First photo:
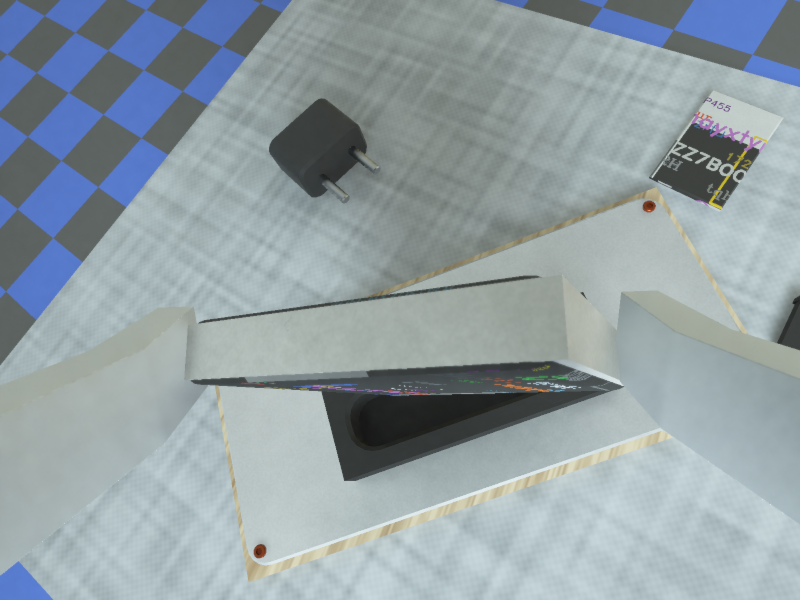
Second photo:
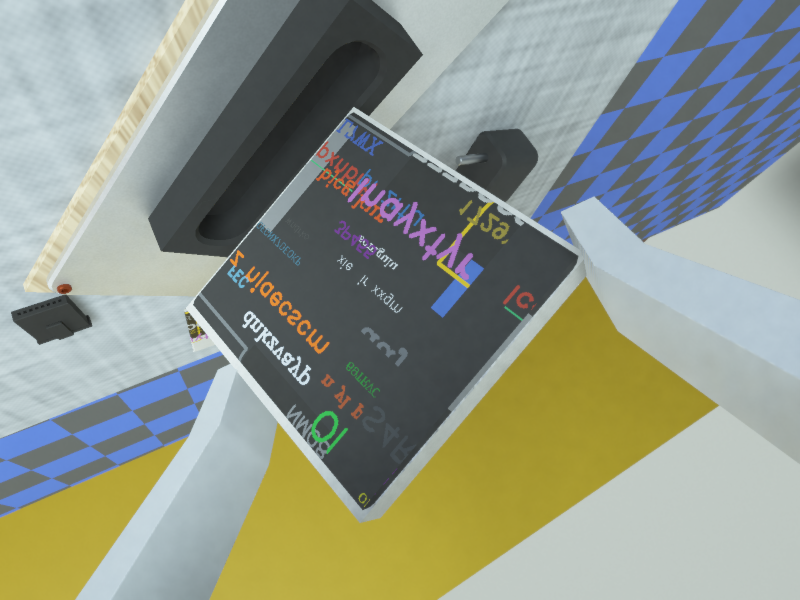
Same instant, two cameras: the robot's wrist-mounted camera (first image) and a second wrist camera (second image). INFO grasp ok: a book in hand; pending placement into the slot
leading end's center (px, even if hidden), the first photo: (493, 371)
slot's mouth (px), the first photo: (465, 384)
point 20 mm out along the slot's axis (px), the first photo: (460, 373)
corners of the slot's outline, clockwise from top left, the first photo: (344, 400), (571, 317), (596, 368), (358, 452)
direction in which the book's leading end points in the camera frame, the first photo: [0.50, 0.19, 0.84]
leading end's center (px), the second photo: (281, 215)
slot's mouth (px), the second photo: (284, 158)
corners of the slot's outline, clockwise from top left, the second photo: (350, 36), (392, 64), (237, 245), (191, 240)
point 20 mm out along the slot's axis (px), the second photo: (310, 206)
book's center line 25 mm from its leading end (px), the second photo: (330, 258)
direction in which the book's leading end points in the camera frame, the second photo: [-0.67, -0.58, 0.46]
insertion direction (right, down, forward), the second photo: [-0.47, -0.82, 0.32]
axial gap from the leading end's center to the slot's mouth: 15 mm
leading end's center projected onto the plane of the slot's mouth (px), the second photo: (262, 178)
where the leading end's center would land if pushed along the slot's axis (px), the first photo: (494, 380)
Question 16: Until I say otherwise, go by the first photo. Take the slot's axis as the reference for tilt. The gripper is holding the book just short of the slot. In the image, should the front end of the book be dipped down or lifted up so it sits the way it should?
down
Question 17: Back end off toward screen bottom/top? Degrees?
Toward screen bottom, 6°
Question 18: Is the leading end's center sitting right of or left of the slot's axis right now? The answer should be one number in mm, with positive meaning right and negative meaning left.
10
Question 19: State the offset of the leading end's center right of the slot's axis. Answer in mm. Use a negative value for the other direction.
10
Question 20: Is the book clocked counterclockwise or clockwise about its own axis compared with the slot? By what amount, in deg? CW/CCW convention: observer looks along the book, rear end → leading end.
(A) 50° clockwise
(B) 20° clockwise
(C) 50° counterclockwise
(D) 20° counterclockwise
B
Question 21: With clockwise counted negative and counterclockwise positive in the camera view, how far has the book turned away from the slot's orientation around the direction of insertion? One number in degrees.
-20°
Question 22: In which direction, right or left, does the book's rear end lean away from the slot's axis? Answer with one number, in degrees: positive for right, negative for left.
-19
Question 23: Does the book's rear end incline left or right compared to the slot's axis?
left
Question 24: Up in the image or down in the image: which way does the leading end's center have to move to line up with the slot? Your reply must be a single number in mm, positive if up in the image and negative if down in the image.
-1
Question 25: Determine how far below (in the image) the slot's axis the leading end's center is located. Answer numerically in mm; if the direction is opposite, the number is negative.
-1
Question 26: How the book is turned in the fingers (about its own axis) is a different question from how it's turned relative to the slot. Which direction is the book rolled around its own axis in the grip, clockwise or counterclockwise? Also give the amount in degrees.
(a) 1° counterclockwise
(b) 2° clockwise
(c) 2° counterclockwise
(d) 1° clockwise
b
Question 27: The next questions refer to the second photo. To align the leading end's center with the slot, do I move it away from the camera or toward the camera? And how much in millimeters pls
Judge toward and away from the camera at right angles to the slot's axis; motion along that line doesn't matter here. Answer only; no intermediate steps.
toward, 4 mm
